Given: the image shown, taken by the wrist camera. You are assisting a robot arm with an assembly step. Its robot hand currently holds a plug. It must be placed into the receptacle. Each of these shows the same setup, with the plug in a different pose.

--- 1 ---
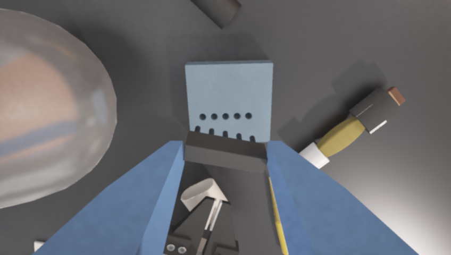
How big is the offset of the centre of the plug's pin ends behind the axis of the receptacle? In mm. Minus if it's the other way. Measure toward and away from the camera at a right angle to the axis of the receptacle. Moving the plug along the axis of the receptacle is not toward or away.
-2
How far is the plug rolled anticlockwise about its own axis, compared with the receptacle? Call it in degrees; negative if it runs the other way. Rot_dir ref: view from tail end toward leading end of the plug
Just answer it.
-13
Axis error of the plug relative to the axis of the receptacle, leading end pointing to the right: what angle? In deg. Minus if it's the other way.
0
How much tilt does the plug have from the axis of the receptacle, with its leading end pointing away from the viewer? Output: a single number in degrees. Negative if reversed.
-5
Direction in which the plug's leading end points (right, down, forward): [-0.01, -0.46, 0.89]

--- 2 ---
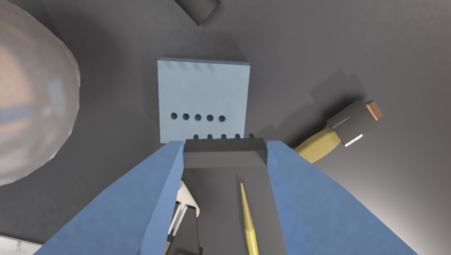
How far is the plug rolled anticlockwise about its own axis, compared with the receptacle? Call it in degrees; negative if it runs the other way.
3
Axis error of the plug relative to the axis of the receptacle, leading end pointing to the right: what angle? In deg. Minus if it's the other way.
-3
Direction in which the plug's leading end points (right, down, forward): [-0.04, -0.39, 0.92]

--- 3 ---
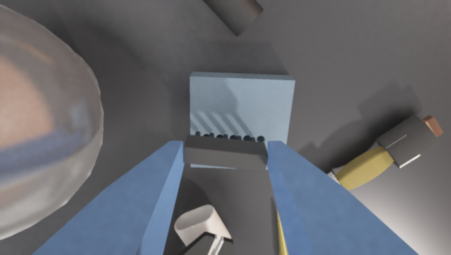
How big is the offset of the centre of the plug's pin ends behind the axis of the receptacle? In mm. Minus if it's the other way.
-2
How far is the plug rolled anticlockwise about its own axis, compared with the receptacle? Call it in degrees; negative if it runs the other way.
-4
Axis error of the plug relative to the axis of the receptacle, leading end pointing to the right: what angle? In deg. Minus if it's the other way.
0
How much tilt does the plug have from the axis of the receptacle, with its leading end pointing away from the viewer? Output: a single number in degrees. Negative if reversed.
0
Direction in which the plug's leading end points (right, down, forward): [0.00, -0.38, 0.92]

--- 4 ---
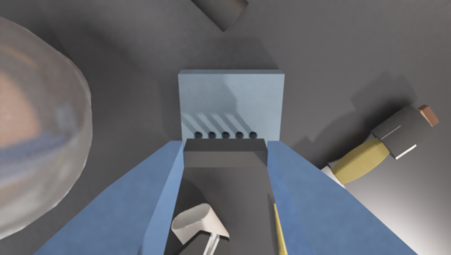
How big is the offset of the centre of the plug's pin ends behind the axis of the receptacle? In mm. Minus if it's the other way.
0
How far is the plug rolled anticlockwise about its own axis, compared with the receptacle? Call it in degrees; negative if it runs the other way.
0
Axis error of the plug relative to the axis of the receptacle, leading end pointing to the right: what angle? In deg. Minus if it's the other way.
0
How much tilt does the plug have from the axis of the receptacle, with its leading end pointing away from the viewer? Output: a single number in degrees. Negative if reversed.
0
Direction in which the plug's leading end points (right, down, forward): [0.00, -0.38, 0.92]

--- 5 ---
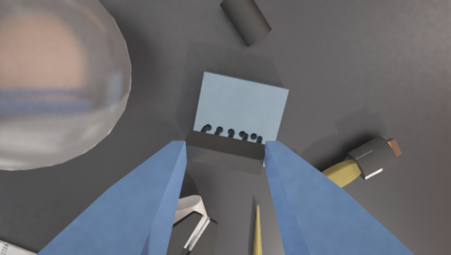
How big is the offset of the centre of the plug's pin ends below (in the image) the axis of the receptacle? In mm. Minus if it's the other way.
-7
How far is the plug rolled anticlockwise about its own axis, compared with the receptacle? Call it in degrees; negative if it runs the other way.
5
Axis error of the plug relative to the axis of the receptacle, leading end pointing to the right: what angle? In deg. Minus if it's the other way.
15
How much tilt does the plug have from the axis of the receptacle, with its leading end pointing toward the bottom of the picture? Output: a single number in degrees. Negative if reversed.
-14
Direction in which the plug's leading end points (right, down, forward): [0.23, -0.47, 0.85]

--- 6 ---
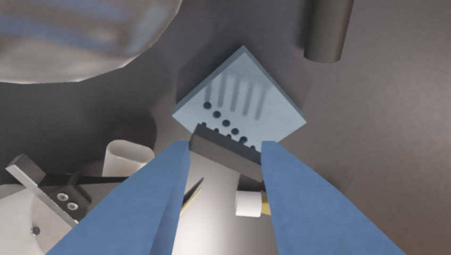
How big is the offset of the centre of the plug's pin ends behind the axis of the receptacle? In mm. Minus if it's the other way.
4
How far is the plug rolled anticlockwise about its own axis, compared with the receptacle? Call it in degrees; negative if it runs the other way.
20
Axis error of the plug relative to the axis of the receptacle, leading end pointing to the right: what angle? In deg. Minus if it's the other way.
-1
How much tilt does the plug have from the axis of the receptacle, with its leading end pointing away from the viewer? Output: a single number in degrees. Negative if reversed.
10
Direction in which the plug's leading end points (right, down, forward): [0.00, -0.38, 0.92]

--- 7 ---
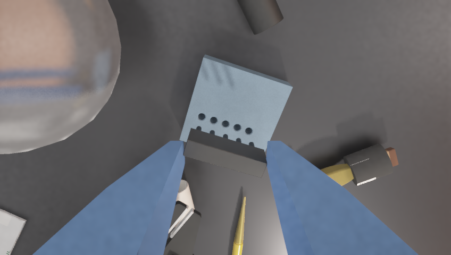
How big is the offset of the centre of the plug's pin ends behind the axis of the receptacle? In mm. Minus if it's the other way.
0
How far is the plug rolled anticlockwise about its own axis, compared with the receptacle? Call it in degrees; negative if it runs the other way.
0
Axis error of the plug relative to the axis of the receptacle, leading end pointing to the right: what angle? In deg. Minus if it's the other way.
0
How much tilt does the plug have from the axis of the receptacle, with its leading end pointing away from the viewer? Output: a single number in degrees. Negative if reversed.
0
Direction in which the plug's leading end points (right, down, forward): [0.00, -0.38, 0.92]

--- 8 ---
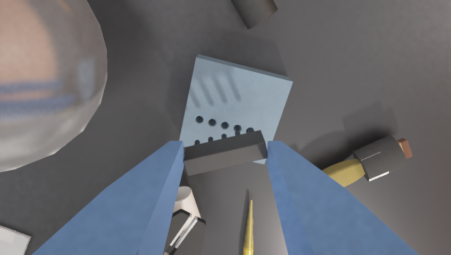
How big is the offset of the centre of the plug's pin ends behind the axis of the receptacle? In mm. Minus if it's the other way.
2
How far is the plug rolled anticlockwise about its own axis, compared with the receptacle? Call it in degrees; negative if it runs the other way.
27
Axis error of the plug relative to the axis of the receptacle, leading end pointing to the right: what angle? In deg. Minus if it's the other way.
-2
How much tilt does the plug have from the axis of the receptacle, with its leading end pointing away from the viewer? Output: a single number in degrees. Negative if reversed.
-1
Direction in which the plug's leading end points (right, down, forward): [-0.04, -0.39, 0.92]
